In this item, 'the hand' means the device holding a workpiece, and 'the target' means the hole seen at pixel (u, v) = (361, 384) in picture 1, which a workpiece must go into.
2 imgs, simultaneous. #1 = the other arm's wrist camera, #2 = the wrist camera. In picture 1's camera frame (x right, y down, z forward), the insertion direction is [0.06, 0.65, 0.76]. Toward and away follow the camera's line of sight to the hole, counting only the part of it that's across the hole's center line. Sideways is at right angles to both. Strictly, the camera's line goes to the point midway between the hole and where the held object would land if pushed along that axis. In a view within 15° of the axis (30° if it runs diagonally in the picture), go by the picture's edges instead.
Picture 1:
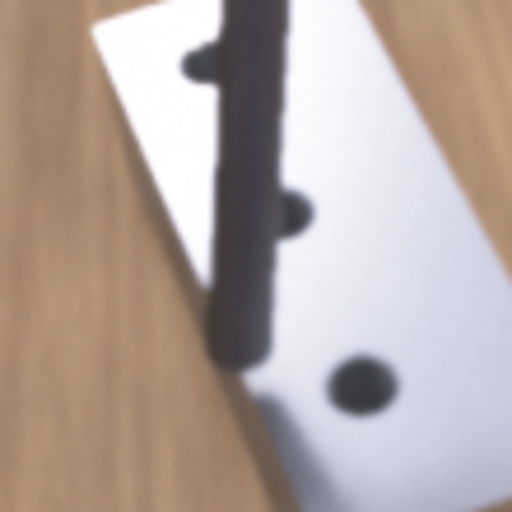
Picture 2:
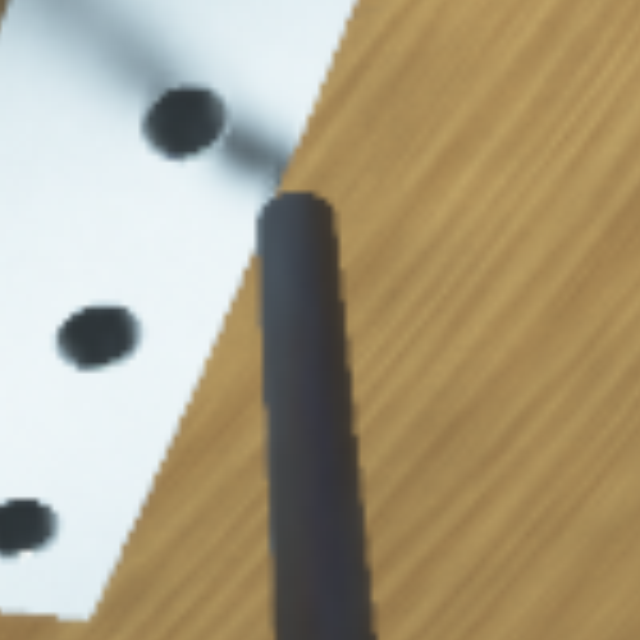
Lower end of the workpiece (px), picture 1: x=238, y=351
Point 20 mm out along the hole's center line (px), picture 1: x=346, y=248
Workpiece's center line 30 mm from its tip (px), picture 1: x=251, y=74
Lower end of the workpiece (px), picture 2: x=295, y=218
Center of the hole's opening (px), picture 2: x=187, y=123
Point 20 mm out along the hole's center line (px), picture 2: x=257, y=256
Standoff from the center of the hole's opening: 4.4 mm
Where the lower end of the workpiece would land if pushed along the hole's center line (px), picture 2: x=280, y=190
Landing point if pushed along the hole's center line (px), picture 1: x=244, y=380

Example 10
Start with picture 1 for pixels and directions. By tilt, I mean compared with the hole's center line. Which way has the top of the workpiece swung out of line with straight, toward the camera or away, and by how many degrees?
Away from the camera, 11.7°

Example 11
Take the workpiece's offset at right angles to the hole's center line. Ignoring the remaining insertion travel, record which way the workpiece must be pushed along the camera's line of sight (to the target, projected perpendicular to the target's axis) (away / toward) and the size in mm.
Toward, 2.4 mm

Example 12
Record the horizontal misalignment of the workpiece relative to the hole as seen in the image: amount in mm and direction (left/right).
10.4 mm left

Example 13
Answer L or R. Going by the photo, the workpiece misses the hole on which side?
L
